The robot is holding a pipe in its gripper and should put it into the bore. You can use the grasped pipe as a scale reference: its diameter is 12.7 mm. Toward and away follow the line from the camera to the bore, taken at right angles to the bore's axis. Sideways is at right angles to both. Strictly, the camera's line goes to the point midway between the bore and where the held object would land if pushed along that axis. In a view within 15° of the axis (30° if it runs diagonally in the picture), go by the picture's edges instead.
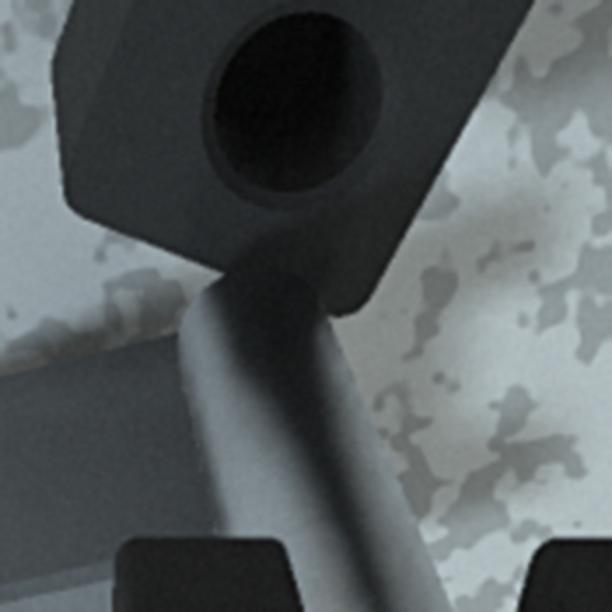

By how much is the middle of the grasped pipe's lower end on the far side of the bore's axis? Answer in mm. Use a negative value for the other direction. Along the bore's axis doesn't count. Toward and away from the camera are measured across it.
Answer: 13.7
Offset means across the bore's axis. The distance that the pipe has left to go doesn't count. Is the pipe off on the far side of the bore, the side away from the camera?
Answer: Yes
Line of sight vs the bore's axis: 18.3°
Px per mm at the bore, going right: 13.7
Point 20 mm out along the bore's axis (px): [345, 194]
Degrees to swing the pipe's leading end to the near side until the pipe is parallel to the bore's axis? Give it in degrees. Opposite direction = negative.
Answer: 0.0
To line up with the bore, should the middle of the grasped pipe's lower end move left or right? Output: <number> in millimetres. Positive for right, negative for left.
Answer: 10.2
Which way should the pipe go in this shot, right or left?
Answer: It should go right.
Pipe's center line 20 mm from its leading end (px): [287, 452]
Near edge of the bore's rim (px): [269, 26]
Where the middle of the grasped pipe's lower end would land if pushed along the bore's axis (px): [245, 320]
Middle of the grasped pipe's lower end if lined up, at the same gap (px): [309, 126]
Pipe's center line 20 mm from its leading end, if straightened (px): [287, 452]
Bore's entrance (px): [300, 109]
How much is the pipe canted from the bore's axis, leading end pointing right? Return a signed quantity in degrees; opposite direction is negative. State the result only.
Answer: 0.0
